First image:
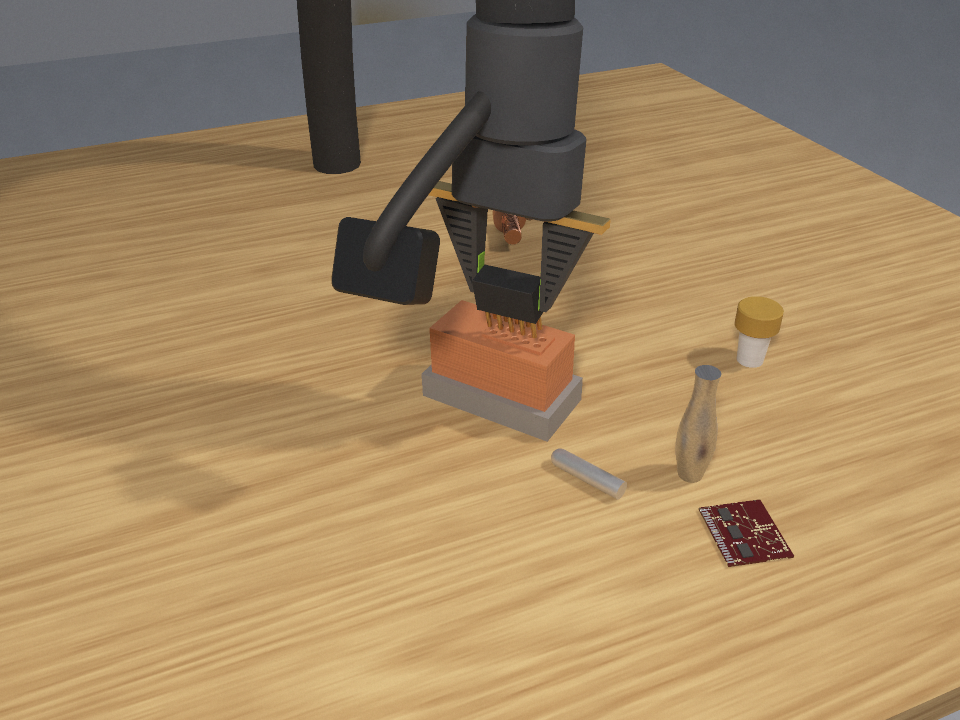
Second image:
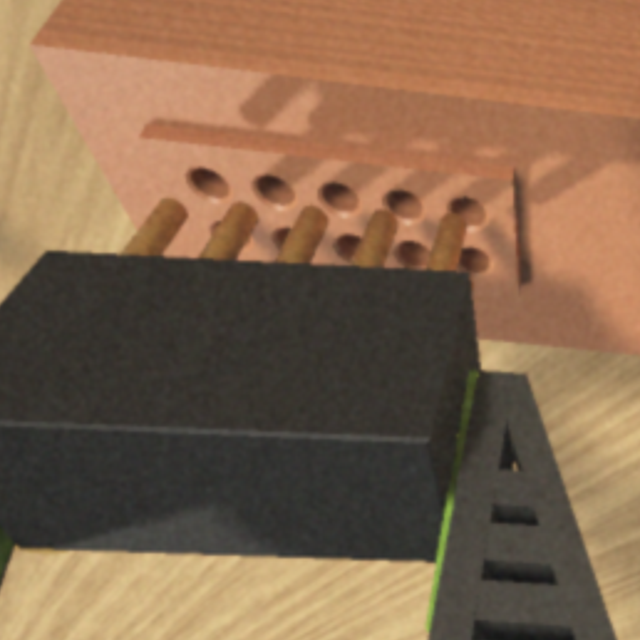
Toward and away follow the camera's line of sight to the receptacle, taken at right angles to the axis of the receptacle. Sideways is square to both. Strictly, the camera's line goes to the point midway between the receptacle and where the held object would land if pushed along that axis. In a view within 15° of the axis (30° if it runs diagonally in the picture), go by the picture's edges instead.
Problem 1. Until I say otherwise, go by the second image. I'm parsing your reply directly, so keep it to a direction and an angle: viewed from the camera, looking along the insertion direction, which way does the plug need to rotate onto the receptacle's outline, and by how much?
clockwise 2°
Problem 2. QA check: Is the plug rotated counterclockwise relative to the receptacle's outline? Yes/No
Yes
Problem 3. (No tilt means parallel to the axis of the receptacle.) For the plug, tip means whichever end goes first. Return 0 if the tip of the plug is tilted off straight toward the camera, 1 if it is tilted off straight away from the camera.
1
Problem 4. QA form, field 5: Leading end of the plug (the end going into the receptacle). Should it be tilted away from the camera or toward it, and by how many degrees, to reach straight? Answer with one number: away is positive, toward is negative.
-11°
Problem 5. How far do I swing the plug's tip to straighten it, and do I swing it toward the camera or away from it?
11°, toward the camera
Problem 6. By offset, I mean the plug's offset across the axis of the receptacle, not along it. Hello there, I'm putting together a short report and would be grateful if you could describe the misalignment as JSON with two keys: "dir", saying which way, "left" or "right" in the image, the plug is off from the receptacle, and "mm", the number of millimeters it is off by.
{"dir": "left", "mm": 1.7}
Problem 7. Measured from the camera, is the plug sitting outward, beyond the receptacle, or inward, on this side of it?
Inward
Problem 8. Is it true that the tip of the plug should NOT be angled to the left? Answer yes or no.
no
